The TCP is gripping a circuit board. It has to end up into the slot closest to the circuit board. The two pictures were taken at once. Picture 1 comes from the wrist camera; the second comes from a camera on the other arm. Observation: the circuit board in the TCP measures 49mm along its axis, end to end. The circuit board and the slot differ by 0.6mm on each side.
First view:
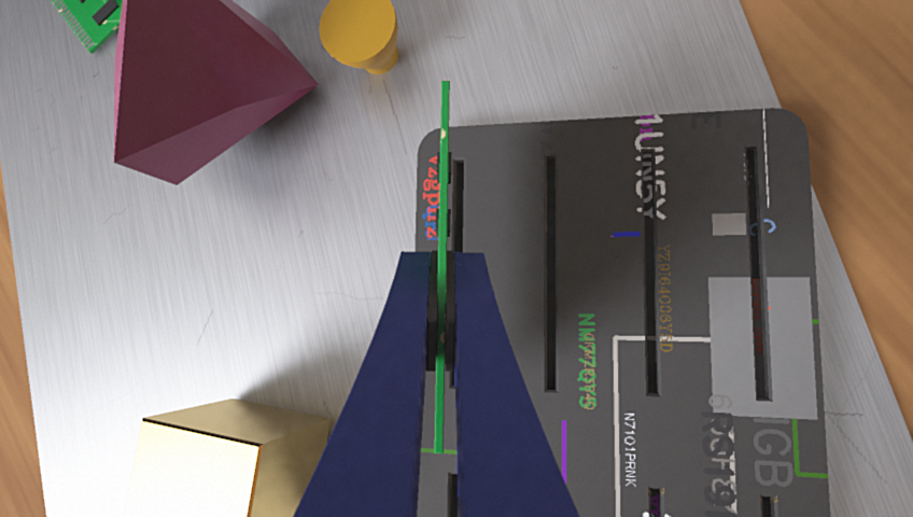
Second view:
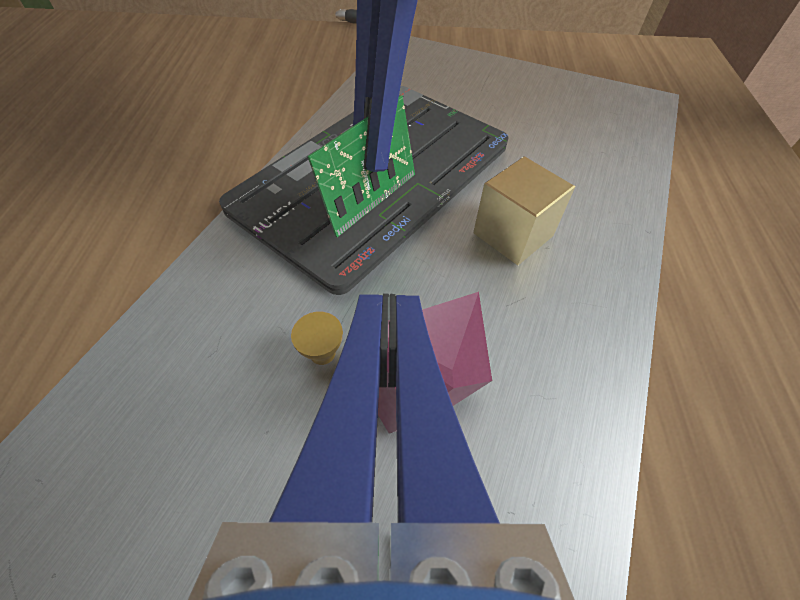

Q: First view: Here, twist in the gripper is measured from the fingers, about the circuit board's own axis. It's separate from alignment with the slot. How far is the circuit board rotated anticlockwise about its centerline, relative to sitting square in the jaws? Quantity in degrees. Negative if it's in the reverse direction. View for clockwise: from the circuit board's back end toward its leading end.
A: 0
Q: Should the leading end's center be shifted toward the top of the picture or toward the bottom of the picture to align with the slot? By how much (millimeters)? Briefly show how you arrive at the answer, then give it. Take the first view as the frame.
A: Leading end at [442, 280], slot at [457, 270]
Gap along the axis ≈ 21.2 mm
Pushed straight in, it lands at [457, 285]
Its miss has a component of 15.1 px toward the bottom of the picture
Scale that way ≈ 3.2 px/mm
Offset = 15.1 / 3.2 = 4.7 mm
Final answer: 4.7 mm up
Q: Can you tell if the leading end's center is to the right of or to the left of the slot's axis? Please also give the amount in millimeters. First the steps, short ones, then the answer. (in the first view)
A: Leading end at [442, 280], slot at [457, 270]
Gap along the axis ≈ 21.2 mm
Pushed straight in, it lands at [457, 285]
Its miss has a component of 0.1 px to the left
Scale that way ≈ 3.14 px/mm
Offset = 0.1 / 3.14 = 0.0 mm
Final answer: 0.0 mm
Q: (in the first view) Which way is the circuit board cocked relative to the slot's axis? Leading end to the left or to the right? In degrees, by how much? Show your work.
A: Leading end at [442, 280]
30 mm back along its center line: [442, 269]
If it were straight, that would be at [411, 269]
The difference has a component of 30.3 px to the right
At about 4.37 px/mm, that's 30.3 / 4.37 = 6.9 mm
Its back end leans asin(6.9 / 30) = 13° that way, so its leading end points to the left
Final answer: 13 degrees left
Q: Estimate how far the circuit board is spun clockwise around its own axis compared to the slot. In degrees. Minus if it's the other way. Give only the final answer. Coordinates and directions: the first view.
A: 0
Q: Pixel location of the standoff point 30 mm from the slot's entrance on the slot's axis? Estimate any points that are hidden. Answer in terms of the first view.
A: [434, 259]
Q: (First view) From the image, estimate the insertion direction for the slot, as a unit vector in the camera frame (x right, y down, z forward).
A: [0.20, 0.12, 0.97]
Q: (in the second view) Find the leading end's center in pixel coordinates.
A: [377, 203]
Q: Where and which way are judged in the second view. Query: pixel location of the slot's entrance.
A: [373, 233]
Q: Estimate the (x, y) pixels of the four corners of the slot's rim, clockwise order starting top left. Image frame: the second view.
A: [332, 265], [407, 202], [410, 204], [335, 267]
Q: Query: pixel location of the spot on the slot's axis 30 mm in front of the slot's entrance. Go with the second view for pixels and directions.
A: [371, 196]
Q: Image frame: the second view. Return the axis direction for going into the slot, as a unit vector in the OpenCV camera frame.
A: [-0.01, 0.57, 0.82]
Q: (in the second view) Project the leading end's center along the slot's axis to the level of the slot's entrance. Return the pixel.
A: [378, 228]
